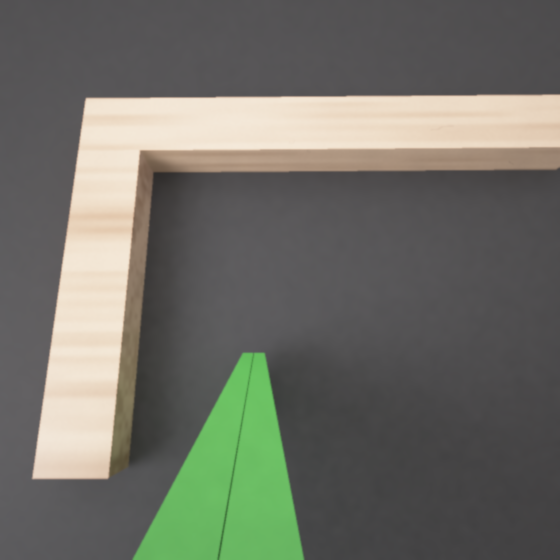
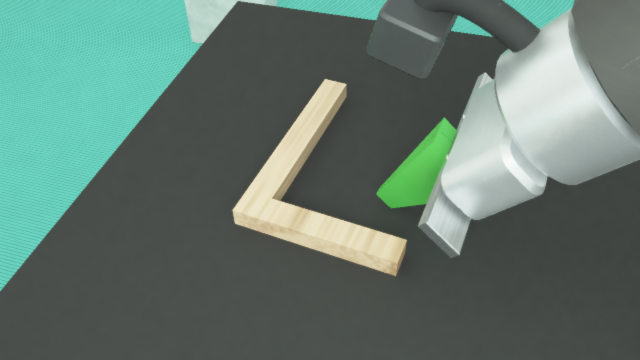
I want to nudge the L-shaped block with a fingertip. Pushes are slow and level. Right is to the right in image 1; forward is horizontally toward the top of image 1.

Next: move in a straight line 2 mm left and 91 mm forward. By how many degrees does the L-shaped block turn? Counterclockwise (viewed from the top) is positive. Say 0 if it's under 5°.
0
